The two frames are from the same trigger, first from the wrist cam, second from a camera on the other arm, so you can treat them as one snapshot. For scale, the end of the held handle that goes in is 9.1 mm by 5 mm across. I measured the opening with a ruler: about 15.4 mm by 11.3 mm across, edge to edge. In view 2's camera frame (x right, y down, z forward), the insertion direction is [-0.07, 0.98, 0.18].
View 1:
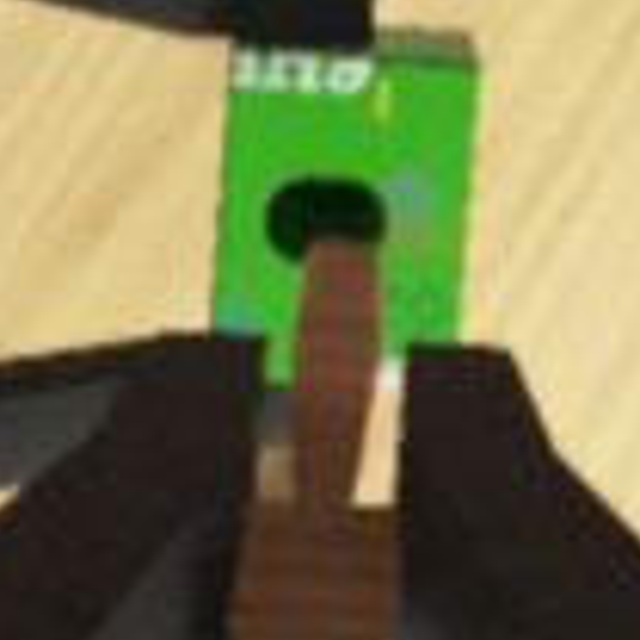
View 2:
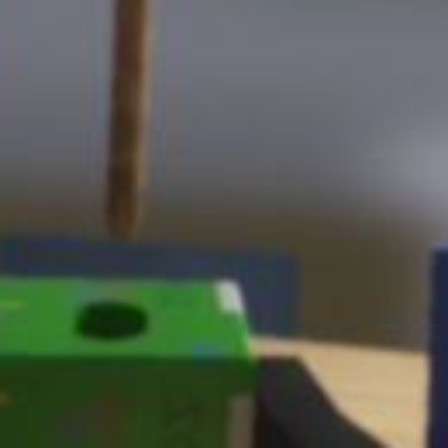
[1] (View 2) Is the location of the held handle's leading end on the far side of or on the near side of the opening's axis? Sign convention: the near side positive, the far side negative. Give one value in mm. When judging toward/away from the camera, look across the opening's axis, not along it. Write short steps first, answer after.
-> Leading end at (122, 237), opening at (109, 320)
Gap along the axis ≈ 11.7 mm
Pushed straight in, it lands at (118, 313)
Its miss has a component of 6.8 px to the far side
Scale that way ≈ 2.52 px/mm
Offset = 6.8 / 2.52 = 2.7 mm
Answer: -2.7
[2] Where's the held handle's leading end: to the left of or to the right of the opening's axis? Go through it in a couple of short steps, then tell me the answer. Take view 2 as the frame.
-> Leading end at (122, 237), opening at (109, 320)
Gap along the axis ≈ 11.7 mm
Pushed straight in, it lands at (118, 313)
Its miss has a component of 9.2 px right
Scale that way ≈ 6.89 px/mm
Offset = 9.2 / 6.89 = 1.3 mm
Answer: Right
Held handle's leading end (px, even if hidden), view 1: (344, 254)
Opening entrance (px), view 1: (325, 221)
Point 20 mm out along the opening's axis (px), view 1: (320, 257)
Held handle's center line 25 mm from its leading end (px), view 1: (340, 306)
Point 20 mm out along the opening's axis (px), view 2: (114, 187)
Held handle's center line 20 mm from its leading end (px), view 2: (128, 103)
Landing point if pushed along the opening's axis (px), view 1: (346, 233)
